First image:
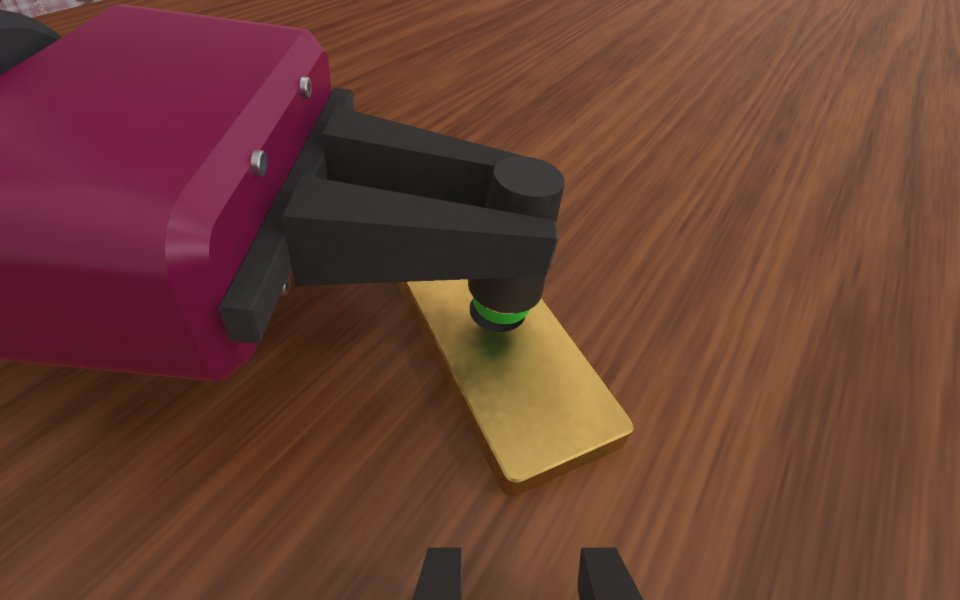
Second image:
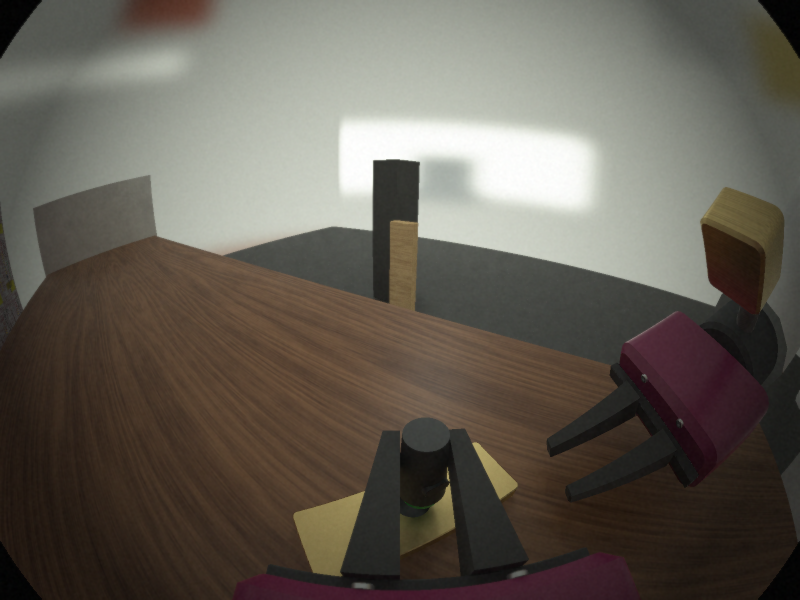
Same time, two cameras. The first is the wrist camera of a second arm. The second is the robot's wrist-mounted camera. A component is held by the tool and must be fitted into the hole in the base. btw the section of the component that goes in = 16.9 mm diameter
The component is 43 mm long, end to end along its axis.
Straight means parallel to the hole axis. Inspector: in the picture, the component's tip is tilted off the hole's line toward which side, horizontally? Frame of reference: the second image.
Right
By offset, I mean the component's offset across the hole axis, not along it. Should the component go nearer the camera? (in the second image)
Yes
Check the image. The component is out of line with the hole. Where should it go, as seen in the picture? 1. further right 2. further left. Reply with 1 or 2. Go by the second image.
2
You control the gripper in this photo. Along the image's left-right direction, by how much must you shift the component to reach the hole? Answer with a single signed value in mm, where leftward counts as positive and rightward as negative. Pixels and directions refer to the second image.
+3.2 mm
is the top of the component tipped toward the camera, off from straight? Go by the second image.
no
